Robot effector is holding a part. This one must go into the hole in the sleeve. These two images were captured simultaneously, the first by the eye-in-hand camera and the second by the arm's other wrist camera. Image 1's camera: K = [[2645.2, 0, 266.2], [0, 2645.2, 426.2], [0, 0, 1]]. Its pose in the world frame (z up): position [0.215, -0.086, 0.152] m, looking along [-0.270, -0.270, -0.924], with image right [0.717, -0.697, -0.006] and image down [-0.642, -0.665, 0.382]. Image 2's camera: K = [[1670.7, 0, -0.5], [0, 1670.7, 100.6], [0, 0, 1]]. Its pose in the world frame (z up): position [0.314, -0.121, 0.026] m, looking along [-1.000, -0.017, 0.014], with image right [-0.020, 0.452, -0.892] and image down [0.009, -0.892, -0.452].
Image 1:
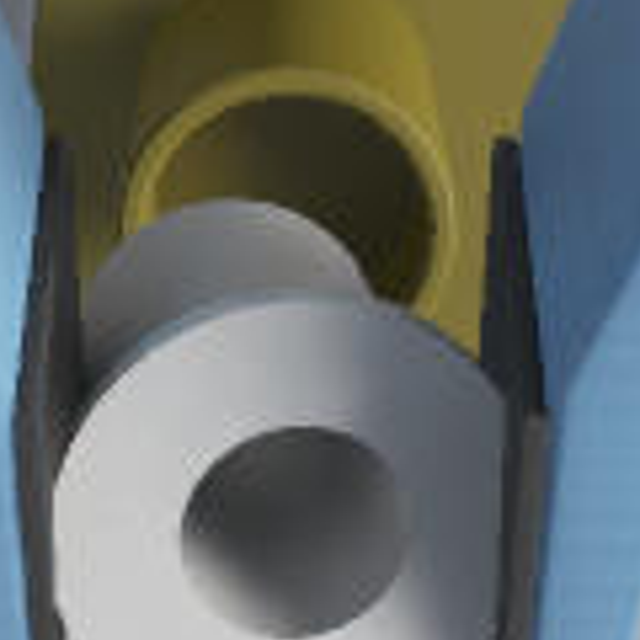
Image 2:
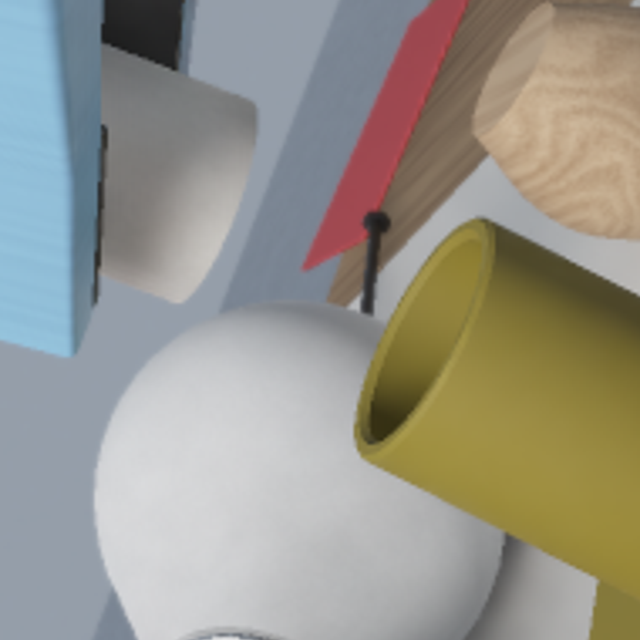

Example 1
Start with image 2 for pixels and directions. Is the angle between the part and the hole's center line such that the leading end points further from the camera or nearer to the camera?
further
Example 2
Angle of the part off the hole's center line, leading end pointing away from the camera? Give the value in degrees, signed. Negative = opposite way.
+6
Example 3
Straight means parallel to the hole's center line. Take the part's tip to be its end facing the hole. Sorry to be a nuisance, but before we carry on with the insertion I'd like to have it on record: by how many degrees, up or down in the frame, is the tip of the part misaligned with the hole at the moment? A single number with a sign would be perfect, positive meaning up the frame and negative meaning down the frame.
+6°
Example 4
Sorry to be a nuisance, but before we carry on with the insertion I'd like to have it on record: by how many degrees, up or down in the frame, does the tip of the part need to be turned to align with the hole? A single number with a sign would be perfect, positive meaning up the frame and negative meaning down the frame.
-6°
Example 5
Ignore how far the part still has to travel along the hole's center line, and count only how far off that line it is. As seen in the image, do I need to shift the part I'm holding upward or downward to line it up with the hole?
downward
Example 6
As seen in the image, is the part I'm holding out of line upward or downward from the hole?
upward
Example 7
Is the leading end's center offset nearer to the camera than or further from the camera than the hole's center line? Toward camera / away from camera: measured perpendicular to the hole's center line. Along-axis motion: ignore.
further
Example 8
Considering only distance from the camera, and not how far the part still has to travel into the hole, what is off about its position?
It is too far from the camera
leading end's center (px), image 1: [225, 348]
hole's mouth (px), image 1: [286, 234]
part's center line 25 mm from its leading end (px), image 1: [292, 525]
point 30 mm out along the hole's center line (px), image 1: [286, 409]
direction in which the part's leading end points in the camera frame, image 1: [-0.15, -0.38, 0.91]
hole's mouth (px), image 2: [418, 335]
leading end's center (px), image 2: [211, 200]
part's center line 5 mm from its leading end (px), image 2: [156, 180]
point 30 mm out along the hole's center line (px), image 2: [89, 168]
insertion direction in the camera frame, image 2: [0.89, 0.45, -0.01]
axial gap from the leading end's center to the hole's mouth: 19.6 mm
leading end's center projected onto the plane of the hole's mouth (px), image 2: [422, 307]
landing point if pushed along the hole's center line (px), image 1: [231, 241]
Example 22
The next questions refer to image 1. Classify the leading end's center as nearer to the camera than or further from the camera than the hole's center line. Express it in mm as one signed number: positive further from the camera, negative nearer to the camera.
+0.6
